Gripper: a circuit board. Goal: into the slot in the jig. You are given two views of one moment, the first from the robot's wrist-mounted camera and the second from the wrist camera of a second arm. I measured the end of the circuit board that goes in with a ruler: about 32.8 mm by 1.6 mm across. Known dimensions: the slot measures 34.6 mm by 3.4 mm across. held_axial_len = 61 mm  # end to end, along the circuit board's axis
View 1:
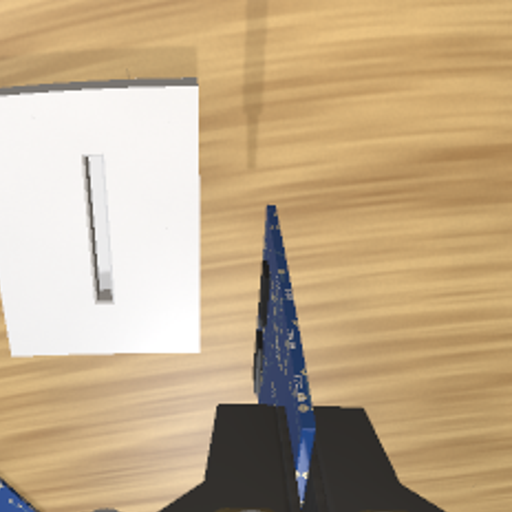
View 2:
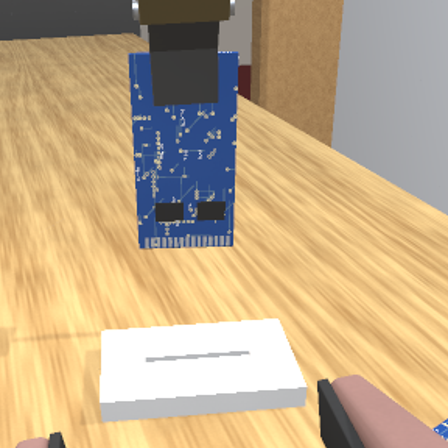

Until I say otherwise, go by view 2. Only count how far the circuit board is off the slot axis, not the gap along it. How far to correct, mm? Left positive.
-2.7 mm

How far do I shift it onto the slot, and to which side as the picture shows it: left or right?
2.7 mm to the right

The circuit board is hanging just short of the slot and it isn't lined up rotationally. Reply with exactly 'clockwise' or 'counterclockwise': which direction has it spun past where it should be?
clockwise

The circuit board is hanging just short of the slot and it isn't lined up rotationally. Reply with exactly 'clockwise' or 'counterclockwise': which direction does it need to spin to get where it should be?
counterclockwise

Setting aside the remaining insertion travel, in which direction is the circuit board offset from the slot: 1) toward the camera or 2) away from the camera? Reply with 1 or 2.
2
